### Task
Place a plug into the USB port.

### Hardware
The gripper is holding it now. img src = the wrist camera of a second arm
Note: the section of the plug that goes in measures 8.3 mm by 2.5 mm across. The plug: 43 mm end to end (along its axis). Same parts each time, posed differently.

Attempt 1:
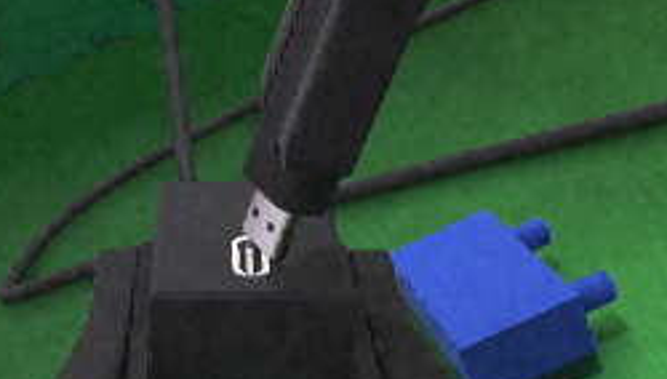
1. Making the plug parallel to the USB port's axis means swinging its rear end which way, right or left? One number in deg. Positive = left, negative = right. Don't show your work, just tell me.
18

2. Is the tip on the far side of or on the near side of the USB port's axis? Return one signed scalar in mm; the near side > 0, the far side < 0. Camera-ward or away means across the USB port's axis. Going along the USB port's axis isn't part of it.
2

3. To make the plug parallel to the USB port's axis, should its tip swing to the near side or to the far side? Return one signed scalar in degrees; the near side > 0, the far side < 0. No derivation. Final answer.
-4

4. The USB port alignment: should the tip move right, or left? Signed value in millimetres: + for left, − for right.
1

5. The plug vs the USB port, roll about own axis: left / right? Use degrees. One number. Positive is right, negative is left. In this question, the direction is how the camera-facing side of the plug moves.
26

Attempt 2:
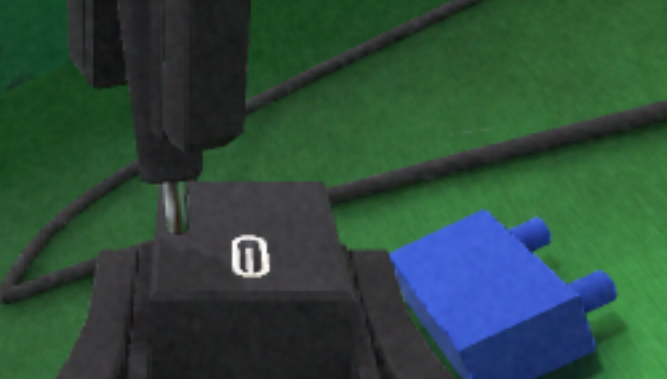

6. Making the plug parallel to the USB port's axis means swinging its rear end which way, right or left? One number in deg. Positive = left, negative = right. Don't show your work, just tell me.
-6

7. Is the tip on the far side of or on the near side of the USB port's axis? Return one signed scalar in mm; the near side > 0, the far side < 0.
-1

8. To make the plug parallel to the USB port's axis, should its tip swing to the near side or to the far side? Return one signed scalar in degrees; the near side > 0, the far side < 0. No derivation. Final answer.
-6

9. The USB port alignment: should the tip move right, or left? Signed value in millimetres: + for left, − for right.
-9

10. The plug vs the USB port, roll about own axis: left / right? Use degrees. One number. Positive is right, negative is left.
-1

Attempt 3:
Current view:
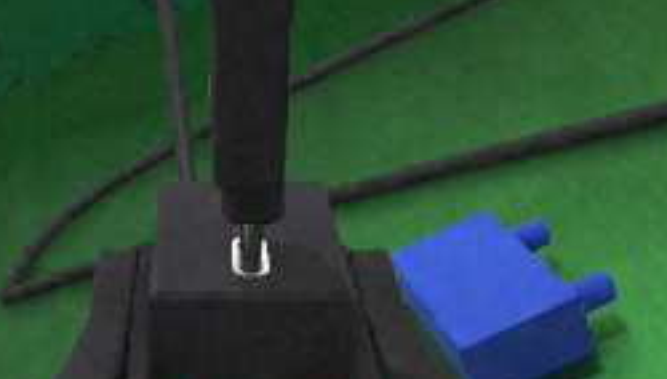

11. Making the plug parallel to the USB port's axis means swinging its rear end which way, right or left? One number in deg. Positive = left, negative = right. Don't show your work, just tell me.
0

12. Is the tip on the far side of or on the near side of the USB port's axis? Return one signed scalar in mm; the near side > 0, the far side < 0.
0

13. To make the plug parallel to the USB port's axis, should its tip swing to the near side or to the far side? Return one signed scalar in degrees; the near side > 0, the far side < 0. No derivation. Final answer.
0

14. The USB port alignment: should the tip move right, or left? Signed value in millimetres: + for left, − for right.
0

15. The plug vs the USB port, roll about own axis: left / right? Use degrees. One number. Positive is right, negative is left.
0
